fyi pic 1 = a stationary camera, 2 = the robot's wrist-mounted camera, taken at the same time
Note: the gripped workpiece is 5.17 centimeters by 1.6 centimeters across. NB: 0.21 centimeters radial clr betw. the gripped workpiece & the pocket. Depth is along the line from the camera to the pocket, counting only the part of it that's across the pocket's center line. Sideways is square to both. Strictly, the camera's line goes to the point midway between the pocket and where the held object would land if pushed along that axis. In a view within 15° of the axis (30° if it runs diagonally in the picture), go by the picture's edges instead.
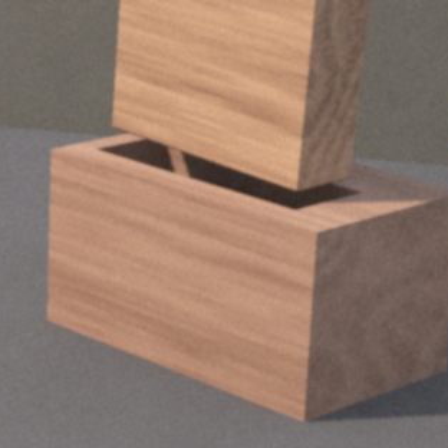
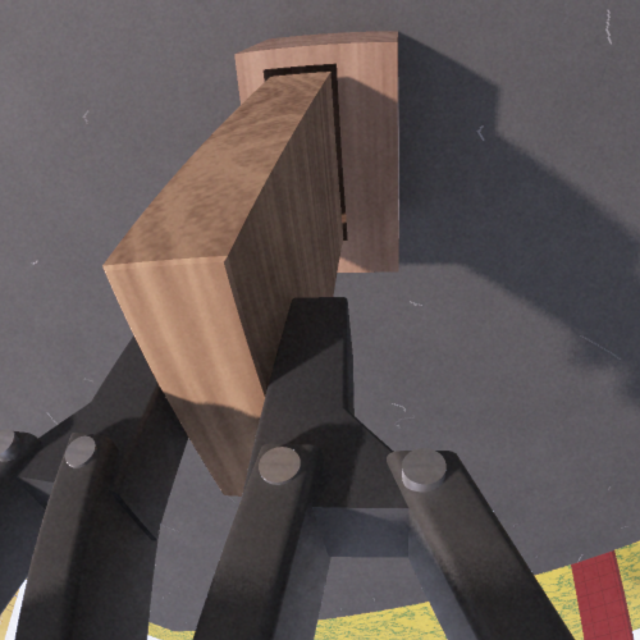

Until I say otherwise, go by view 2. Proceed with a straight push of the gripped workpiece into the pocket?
Yes. It's lined up and straight, so slide it straight in.

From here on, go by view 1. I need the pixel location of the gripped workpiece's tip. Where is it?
(227, 152)

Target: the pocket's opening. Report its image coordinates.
(225, 170)

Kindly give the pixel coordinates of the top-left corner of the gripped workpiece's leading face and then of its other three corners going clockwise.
(115, 128), (166, 117), (347, 179), (296, 191)

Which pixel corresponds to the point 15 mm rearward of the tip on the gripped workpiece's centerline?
(234, 80)

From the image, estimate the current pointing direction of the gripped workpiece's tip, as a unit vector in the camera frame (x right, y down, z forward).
[-0.07, 0.93, 0.37]

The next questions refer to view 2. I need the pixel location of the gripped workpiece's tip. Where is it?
(309, 161)

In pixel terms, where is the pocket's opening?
(307, 159)

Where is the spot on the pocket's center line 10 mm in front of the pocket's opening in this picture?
(301, 171)

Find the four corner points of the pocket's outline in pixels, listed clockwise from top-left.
(263, 69), (336, 63), (347, 240), (285, 242)

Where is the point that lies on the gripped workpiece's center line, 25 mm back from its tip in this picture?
(292, 201)

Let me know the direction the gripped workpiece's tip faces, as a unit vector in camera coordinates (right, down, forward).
[-0.01, -0.71, 0.70]

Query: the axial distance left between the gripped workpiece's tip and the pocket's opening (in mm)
3.3

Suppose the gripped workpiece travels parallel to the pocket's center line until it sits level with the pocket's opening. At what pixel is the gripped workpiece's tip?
(311, 157)

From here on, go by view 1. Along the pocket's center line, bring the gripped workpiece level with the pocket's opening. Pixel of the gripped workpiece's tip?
(227, 168)

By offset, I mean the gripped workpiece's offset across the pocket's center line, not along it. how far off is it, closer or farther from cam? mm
farther, 1.3 mm

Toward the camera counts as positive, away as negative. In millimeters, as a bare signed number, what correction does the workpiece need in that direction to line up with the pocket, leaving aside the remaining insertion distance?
1.3
